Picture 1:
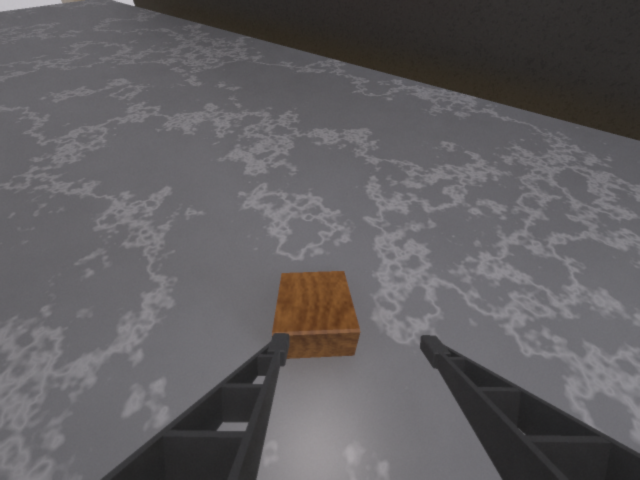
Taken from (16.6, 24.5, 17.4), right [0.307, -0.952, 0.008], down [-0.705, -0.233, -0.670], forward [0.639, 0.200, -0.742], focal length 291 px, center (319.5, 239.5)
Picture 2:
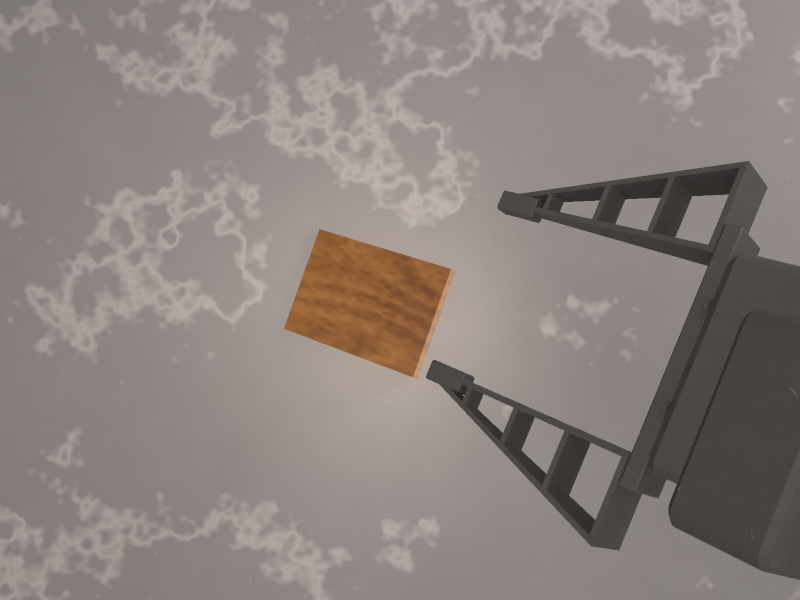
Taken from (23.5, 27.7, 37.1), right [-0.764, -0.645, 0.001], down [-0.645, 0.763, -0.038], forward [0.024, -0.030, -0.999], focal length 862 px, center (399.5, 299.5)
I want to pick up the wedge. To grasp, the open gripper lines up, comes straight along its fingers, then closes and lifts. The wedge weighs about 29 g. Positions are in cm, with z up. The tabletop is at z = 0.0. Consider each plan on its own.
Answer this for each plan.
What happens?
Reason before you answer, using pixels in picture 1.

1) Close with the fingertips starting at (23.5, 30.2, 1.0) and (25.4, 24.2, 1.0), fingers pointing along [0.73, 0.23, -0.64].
Open fingertips: (263, 318) and (366, 319)
Their height above the table: 1.0 cm
Way in: clear.
The fingers overlap it by 2.9 cm from their tips.
Width at the pads: 4.5 cm
Once gripped, the pads press on it head-on.
Weight: about 29 g
Center of mass: (314, 315)
The pads can hold that.
Answer: It's held firmly, and lifts cleanly.

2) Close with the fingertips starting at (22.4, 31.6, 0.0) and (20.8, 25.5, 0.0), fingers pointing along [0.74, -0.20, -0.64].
Open fingertips: (238, 335) and (323, 396)
Their height above the table: 0.0 cm
Way in: a finger hits the table at (223, 337).
Answer: A finger hits the table on the way in.

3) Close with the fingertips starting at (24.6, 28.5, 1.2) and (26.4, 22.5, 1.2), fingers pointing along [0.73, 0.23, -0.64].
Open fingertips: (296, 309) and (398, 311)
Their height above the table: 1.2 cm
Way in: a finger hits the wedge at (276, 335).
Answer: A finger hits the wedge on the way in.

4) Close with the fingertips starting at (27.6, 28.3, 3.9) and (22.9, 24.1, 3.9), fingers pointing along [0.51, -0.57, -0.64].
Open fingertips: (314, 246) and (366, 337)
Their height above the table: 3.9 cm
Way in: clear.
Between the pads: nothing. They close 0.7 cm to the side of it.
Answer: The fingers miss it, and close on air.

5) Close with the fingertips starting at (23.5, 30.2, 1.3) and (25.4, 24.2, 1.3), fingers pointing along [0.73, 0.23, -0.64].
Open fingertips: (263, 316) and (367, 317)
Their height above the table: 1.3 cm
Way in: clear.
The fingers overlap it by 2.8 cm from their tips.
Width at the pads: 4.5 cm
Once gripped, the pads press on it head-on.
Weight: about 29 g
Center of mass: (314, 315)
The pads can hold that.
Answer: It's held firmly, and lifts cleanly.

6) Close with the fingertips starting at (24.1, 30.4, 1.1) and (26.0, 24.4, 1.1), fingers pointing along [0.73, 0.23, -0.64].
Open fingertips: (264, 308) and (366, 309)
Their height above the table: 1.1 cm
Way in: clear.
The fingers overlap it by 3.4 cm from their tips.
Width at the pads: 4.5 cm
Once gripped, the pads press on it head-on.
Weight: about 29 g
Center of mass: (314, 315)
The pads can hold that.
Answer: It's held firmly, and lifts cleanly.

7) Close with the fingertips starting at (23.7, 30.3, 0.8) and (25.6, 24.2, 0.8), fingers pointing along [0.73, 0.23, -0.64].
Open fingertips: (264, 316) and (366, 318)
Their height above the table: 0.8 cm
Way in: clear.
The fingers overlap it by 3.1 cm from their tips.
Width at the pads: 4.5 cm
Once gripped, the pads press on it head-on.
Weight: about 29 g
Center of mass: (314, 315)
The pads can hold that.
Answer: It's held firmly, and lifts cleanly.
